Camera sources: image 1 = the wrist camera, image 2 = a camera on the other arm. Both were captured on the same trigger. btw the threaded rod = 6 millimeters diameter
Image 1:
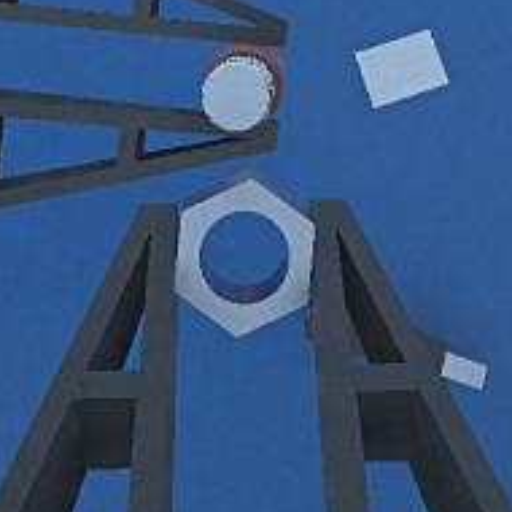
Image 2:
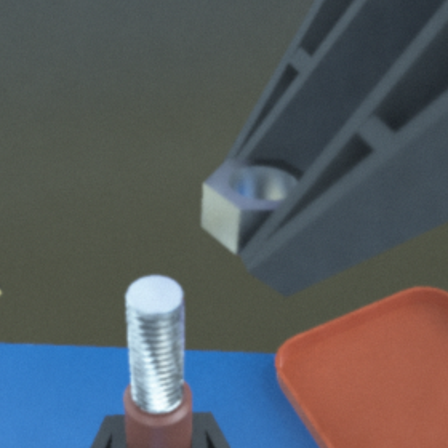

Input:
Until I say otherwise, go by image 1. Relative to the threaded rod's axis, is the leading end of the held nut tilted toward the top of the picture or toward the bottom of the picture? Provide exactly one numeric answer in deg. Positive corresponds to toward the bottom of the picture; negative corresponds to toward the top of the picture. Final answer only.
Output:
-2

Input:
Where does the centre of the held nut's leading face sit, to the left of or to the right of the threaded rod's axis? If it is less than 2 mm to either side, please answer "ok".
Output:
ok

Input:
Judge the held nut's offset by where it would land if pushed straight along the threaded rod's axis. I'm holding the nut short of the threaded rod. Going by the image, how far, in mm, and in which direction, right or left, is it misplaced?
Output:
1 mm, right

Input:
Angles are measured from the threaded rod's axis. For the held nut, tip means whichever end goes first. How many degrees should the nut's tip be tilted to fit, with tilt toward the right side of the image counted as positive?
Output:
2°

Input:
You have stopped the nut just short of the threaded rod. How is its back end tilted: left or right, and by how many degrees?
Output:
Right, 2°

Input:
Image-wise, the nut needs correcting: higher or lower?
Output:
Higher
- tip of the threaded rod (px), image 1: (236, 96)
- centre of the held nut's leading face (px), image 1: (244, 241)
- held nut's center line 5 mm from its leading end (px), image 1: (244, 257)
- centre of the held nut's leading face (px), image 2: (257, 228)
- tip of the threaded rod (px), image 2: (154, 293)
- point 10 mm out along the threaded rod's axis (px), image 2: (152, 211)
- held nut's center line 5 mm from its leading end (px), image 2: (262, 183)
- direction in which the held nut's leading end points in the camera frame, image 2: [-0.01, 0.84, 0.54]
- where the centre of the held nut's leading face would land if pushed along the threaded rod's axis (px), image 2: (253, 278)
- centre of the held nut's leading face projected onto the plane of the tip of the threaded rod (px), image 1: (246, 225)

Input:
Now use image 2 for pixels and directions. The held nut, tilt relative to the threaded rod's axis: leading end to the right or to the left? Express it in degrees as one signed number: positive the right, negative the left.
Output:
-1
